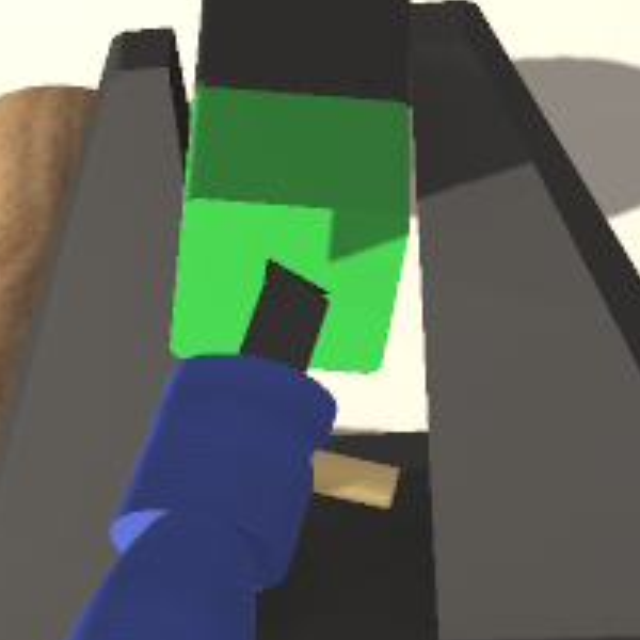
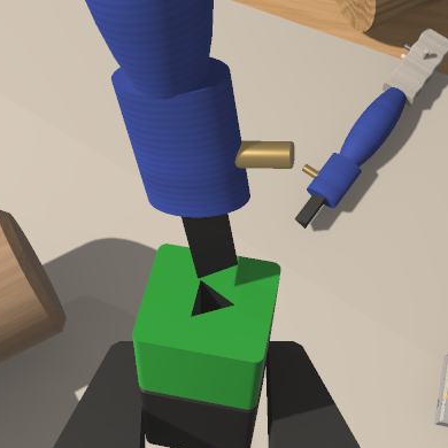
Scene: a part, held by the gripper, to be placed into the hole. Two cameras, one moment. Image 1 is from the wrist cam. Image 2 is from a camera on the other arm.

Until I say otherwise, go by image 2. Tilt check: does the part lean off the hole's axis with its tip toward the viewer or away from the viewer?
Toward

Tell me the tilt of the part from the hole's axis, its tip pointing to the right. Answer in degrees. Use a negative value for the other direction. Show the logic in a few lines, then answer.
Tip at (214, 263)
20 mm back along its center line: (171, 82)
If it were straight, that would be at (220, 94)
The difference has a component of 49.6 px to the left
At about 13.76 px/mm, that's 49.6 / 13.76 = 3.6 mm
Its tail end leans asin(3.6 / 20) = 10° that way, so its tip points to the right
So: 10

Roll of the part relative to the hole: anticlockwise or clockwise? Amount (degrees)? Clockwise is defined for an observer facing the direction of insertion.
0°

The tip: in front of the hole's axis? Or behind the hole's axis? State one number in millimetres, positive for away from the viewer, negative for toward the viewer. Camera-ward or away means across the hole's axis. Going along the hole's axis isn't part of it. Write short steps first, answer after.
Image 2: tip at (214, 263), hole at (208, 300)
Image 1: tip at (289, 292), hole at (285, 289)
Let g be the gap along the axis, d the offset away from image 2's camera, and s the offset to the right in image 2
s ≈ 0.4 mm
In image 2 it looks 3.4 mm out along the axis: 0.57 g + 0.82 d = 3.4
In image 1 it looks 0.1 mm out along the axis: 0.66 g - 0.75 d - 0.08 s = 0.1
Solving: g = 2.7 mm, d = 2.2 mm
So: 2.2
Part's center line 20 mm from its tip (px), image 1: (201, 541)
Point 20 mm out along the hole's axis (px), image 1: (272, 555)
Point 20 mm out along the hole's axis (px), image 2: (212, 145)
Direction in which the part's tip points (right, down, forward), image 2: [0.17, 0.58, 0.80]
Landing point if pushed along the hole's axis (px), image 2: (213, 281)
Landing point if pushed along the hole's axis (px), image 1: (290, 257)
